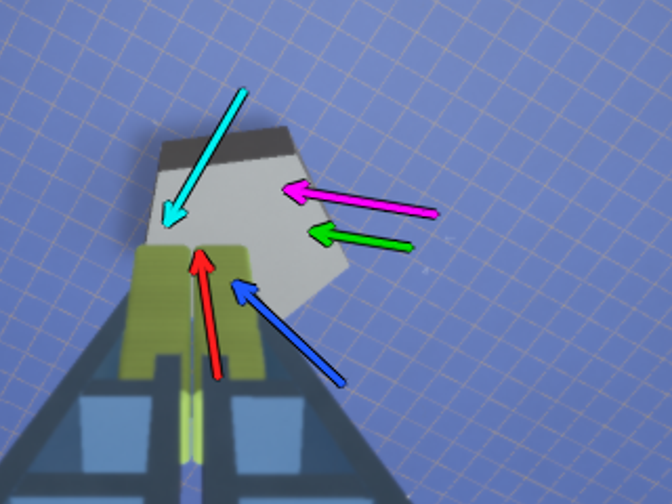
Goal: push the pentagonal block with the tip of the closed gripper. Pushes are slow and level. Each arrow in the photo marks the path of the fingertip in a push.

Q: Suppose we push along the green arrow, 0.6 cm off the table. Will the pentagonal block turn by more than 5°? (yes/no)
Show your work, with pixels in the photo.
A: The push goes from (409, 247) to (313, 231).
In the photo, it goes mostly left.
The center of mass is at (236, 229). Projected to the push's height, it's at (235, 219).
The push's line passes through the center of mass.
Pushing left, through the center of mass, slides it with almost no turn.
Answer: no
